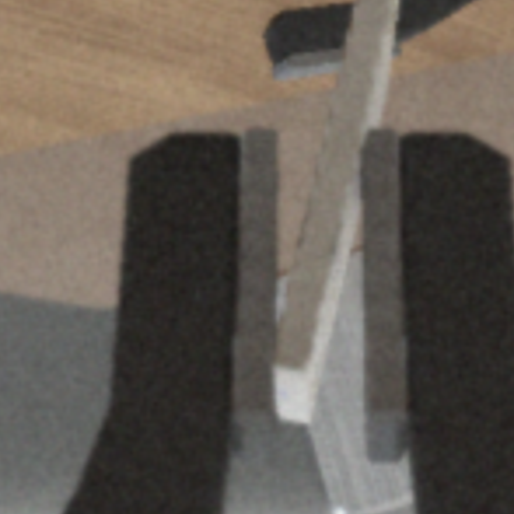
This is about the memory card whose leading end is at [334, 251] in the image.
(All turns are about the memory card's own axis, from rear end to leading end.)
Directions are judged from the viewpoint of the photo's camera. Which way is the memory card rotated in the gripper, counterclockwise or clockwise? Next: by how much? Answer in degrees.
clockwise, 13.1°
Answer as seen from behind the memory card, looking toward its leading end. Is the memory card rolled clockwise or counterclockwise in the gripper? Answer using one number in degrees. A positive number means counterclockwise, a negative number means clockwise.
-13.1
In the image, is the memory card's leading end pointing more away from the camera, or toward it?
away
